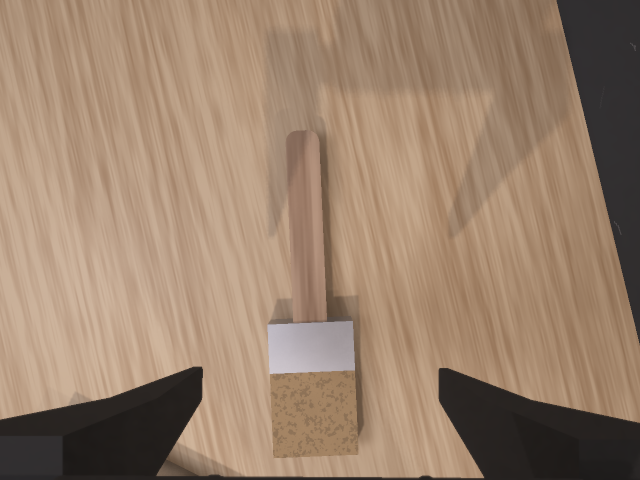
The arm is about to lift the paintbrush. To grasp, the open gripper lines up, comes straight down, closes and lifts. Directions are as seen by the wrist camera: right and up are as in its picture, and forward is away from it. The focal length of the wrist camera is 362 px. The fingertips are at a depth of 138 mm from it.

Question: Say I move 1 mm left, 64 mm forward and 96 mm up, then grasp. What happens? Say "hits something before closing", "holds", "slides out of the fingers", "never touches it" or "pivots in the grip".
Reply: holds
